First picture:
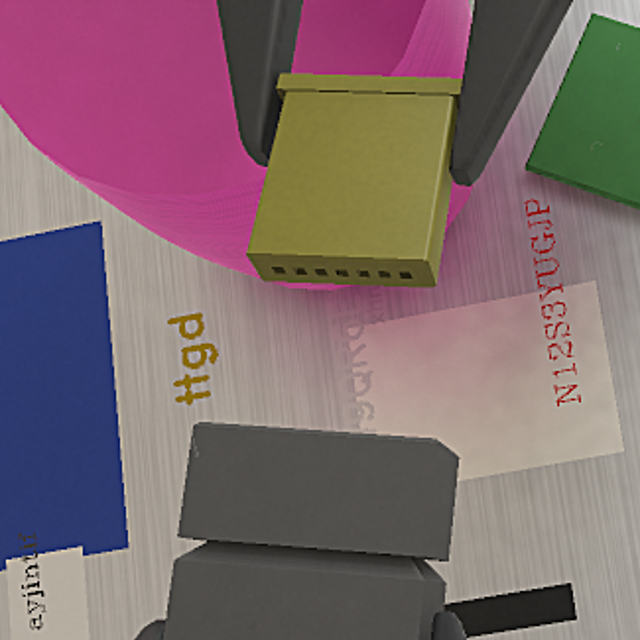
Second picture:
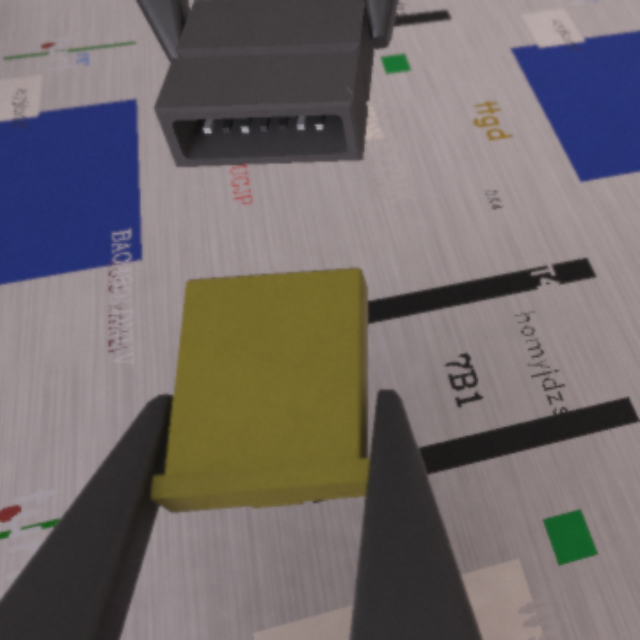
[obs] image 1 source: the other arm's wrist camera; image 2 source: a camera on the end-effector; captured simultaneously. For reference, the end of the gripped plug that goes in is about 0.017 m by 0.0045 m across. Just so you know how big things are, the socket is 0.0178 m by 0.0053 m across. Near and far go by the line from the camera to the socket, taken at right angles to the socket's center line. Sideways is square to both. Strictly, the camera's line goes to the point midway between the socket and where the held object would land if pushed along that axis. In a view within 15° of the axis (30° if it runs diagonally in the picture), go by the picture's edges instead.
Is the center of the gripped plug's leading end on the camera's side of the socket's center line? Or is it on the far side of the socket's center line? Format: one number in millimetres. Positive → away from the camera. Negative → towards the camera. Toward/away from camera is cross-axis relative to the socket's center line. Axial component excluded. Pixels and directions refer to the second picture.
+4
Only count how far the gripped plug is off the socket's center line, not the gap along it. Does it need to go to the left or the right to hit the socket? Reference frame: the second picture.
left
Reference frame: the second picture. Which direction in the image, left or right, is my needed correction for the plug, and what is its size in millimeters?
Left, 5 mm
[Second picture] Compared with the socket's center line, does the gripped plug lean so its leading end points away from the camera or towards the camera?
Towards
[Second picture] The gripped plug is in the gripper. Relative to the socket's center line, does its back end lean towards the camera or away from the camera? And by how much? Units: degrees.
Away, 13 degrees
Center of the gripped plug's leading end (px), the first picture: (342,273)
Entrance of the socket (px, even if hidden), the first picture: (331,437)
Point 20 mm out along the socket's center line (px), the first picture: (358,214)
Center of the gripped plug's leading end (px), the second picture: (279,282)
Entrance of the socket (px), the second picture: (261,137)
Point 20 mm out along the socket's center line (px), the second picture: (230,273)
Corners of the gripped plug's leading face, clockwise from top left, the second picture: (184,278), (361,265), (368,287), (199,299)
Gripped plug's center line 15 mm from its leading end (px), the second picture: (271,426)
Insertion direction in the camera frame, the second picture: [-0.06, -0.74, 0.67]
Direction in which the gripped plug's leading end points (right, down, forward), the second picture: [-0.09, -0.88, 0.47]
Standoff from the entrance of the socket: 16 mm
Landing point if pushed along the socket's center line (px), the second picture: (298,175)
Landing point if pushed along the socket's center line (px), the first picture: (321,445)
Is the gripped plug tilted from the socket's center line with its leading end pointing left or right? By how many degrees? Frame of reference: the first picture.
Left, 3 degrees
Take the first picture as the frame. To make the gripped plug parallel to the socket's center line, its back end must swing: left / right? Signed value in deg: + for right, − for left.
-3
